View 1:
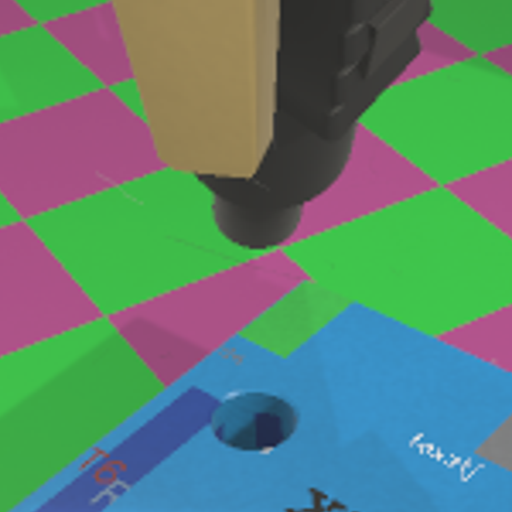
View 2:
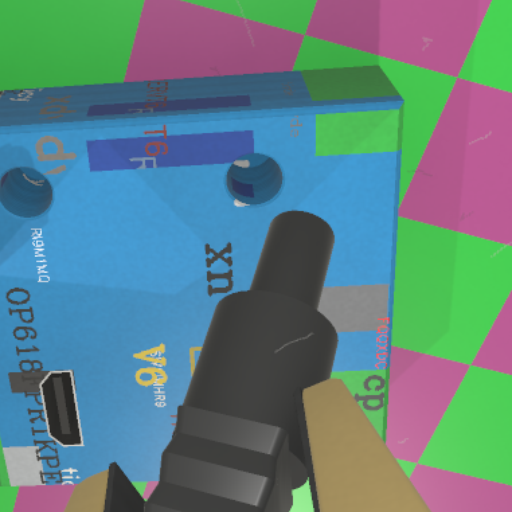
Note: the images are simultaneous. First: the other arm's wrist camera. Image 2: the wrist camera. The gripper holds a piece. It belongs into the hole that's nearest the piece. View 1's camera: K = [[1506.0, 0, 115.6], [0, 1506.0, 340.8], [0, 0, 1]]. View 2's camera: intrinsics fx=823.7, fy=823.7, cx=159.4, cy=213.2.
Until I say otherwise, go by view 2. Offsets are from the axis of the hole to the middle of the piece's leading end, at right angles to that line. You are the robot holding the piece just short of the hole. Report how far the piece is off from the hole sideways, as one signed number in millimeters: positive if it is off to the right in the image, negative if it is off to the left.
+4.4 mm

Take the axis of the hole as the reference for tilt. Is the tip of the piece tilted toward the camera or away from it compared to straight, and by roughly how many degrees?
Toward the camera, 20.1°

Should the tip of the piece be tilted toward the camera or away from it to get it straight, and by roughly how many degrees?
Away from the camera, 20.1°

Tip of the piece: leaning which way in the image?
Right

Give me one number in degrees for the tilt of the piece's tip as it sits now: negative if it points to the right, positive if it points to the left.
-22.1°

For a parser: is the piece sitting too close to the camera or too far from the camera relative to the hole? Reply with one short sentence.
It is too close to the camera.

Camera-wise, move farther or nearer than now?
Farther

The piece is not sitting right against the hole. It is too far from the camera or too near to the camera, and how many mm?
Too near to the camera, by 1.3 mm.
